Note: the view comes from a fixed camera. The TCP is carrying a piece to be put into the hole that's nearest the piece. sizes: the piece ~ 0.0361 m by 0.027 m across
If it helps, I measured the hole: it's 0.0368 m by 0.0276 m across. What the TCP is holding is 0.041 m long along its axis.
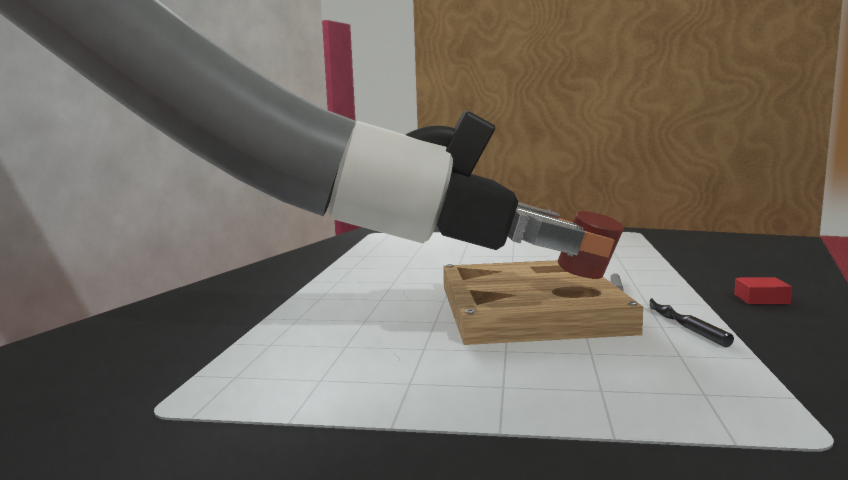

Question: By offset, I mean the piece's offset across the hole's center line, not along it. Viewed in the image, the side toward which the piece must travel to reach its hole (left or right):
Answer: Left
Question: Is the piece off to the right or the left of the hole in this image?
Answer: The right
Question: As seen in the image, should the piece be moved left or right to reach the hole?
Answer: Left
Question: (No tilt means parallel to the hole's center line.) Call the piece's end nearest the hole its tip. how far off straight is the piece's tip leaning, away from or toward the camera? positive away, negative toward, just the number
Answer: +11°
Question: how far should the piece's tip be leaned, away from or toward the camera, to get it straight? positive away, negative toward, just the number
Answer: -11°
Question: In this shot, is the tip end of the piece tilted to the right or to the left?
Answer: It's tilted to the left.
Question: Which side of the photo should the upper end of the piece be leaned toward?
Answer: The left.
